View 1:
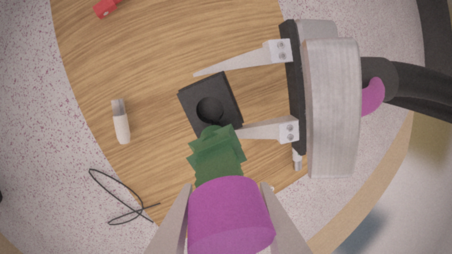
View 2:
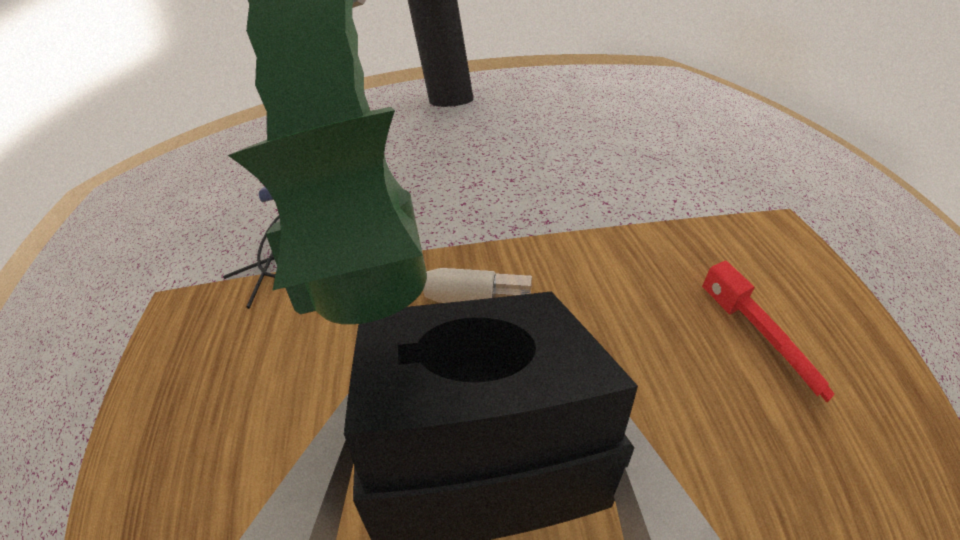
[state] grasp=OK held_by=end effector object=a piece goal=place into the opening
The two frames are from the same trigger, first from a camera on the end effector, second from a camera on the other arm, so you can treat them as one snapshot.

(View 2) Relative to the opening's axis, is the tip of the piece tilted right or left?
Right
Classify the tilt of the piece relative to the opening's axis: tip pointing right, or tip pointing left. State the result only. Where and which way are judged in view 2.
Right
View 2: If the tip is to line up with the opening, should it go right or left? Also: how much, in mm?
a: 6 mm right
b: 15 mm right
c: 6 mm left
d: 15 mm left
b
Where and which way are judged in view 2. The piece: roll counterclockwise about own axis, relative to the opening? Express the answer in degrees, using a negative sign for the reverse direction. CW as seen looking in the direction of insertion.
2
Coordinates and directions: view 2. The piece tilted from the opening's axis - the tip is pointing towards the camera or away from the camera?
Away
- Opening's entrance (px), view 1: (209, 110)
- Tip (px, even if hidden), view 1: (213, 137)
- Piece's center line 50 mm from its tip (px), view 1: (222, 196)
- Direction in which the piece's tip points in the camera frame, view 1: [-0.13, -0.41, 0.90]
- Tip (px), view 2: (370, 291)
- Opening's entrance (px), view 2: (475, 345)
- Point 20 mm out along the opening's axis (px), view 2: (472, 216)
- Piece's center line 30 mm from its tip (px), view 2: (319, 79)
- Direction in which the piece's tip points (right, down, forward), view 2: [0.12, 0.88, 0.46]
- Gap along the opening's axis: 9 mm
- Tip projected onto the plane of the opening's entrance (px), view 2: (379, 346)
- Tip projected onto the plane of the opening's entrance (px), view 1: (214, 131)
